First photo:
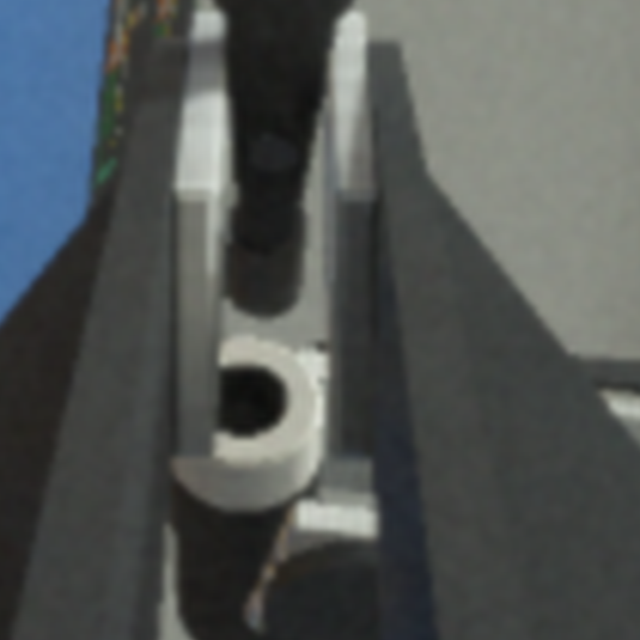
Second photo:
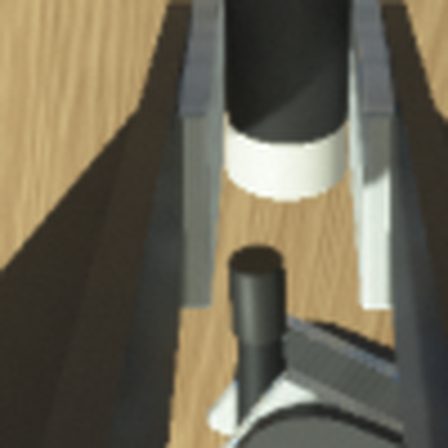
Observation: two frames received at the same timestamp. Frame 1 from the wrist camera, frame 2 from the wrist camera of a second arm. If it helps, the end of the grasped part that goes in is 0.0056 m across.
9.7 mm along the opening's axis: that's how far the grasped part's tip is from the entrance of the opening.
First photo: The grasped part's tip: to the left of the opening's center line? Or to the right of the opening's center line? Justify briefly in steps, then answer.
Tip at (263, 288), opening at (244, 399)
Gap along the axis ≈ 9.7 mm
Pushed straight in, it lands at (262, 366)
Its miss has a component of 18.9 px to the right
Scale that way ≈ 13.74 px/mm
Offset = 18.9 / 13.74 = 1.4 mm
Answer: right
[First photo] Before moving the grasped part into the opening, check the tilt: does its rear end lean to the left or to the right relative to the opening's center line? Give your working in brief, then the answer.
Tip at (263, 288)
20 mm back along its center line: (274, 113)
If it were straight, that would be at (264, 104)
The difference has a component of 10.2 px to the right
At about 15.53 px/mm, that's 10.2 / 15.53 = 0.7 mm
Its rear end leans asin(0.7 / 20) = 2° that way, so its tip points to the left
Answer: right
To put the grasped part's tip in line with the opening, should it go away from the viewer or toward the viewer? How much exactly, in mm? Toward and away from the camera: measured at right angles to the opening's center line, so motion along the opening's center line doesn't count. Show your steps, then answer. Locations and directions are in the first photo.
The first photo: tip at (263, 288), opening at (244, 399)
The second photo: tip at (256, 259), opening at (286, 167)
Let g be the gap along the axis, d the offset away from the first photo's camera, and s the offset to the right in the first photo
s ≈ 1.4 mm
In the first photo it looks 7.8 mm out along the axis: 0.56 g + 0.83 d - 0.01 s = 7.8
In the second photo it looks 8.8 mm out along the axis: 0.83 g - 0.01 d + 0.55 s = 8.8
Solving: g = 9.7 mm, d = 2.9 mm
Answer: toward, 2.9 mm
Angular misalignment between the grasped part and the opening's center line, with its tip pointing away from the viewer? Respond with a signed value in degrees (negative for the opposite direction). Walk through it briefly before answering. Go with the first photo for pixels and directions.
If it were straight, the grasped part would be seen about 36° from end-on
It's seen about 34° from end-on
Its rear end leans 36 - 34 = 2° toward the viewer, so its tip points away from the viewer
Answer: 2
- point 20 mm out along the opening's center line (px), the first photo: (243, 232)
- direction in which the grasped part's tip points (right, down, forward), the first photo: [-0.04, 0.59, 0.80]
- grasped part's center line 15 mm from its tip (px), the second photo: (262, 383)
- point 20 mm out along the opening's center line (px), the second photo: (286, 335)
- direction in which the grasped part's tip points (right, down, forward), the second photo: [-0.03, -0.87, -0.49]
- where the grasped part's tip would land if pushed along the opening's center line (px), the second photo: (255, 175)
